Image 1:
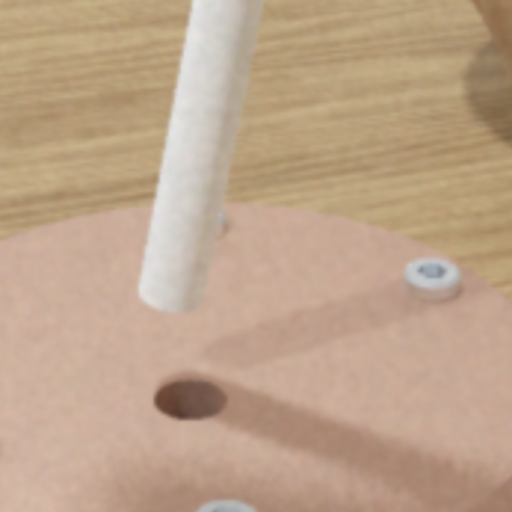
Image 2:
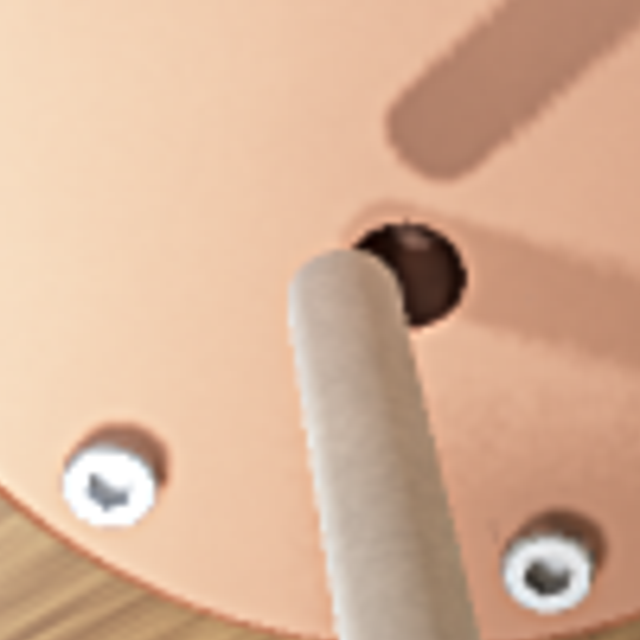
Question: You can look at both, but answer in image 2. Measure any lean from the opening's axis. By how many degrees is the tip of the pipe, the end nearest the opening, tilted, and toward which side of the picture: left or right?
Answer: 9° to the left
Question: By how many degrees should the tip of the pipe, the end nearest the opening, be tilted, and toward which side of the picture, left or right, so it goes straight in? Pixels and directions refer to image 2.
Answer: 9° to the right
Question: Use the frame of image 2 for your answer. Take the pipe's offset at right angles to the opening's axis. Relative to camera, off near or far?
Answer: Near
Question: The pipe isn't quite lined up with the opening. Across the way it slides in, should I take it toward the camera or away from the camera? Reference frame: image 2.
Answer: away
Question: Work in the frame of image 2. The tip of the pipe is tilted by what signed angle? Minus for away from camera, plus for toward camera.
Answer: -4°
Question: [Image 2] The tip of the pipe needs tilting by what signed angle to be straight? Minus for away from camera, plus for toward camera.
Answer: +4°
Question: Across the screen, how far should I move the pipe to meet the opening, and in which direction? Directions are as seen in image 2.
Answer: 3 mm to the right
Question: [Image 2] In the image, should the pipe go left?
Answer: No
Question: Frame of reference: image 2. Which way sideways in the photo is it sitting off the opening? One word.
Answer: left
